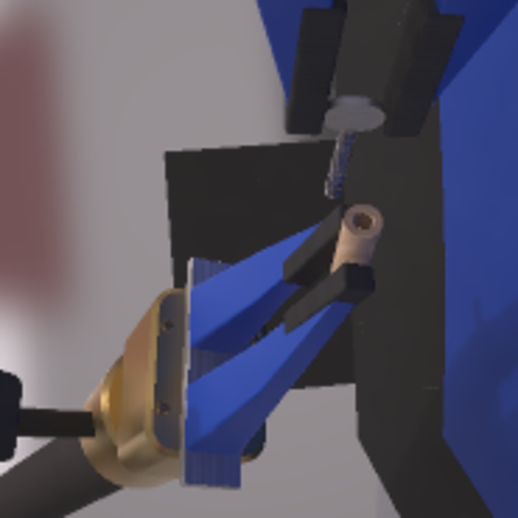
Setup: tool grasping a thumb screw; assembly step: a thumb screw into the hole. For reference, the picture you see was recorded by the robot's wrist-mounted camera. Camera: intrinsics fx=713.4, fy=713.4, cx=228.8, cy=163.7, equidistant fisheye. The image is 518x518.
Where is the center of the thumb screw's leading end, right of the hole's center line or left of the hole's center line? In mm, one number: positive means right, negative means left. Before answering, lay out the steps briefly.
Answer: Leading end at (332, 191), hole at (363, 220)
Gap along the axis ≈ 0.2 mm
Pushed straight in, it lands at (332, 192)
Its miss has a component of 37.3 px left
Scale that way ≈ 4.08 px/mm
Offset = 37.3 / 4.08 = 9.1 mm
Final answer: -9.1

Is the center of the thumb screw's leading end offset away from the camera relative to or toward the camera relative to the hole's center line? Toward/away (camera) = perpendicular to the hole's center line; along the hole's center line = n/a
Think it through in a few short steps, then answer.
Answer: Leading end at (332, 191), hole at (363, 220)
Gap along the axis ≈ 0.2 mm
Pushed straight in, it lands at (332, 192)
Its miss has a component of 20.1 px away from the camera
Scale that way ≈ 3.5 px/mm
Offset = 20.1 / 3.5 = 5.7 mm
Final answer: Away

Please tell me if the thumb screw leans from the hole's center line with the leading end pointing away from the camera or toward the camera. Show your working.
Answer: If it were straight, the thumb screw would be seen about 32° from end-on
It's seen about 30° from end-on
Its rear end leans 32 - 30 = 2° toward the camera, so its leading end points away from the camera
Final answer: Away
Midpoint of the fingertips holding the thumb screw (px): (351, 119)
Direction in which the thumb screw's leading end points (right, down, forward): [-0.01, 0.52, 0.86]
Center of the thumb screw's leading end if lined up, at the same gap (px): (363, 220)
